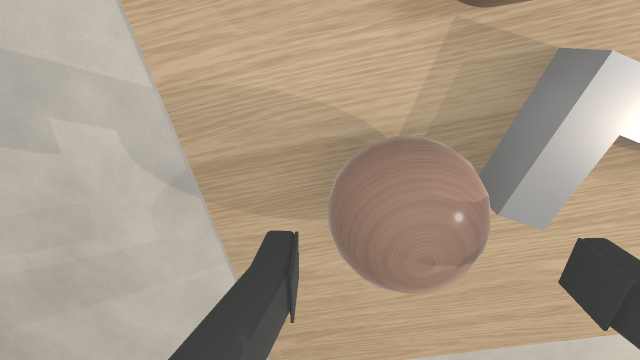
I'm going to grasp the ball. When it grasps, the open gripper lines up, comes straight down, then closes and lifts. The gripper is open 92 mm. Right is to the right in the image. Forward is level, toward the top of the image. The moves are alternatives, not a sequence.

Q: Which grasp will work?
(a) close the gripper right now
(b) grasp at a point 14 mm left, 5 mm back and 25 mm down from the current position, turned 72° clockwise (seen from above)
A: (b)
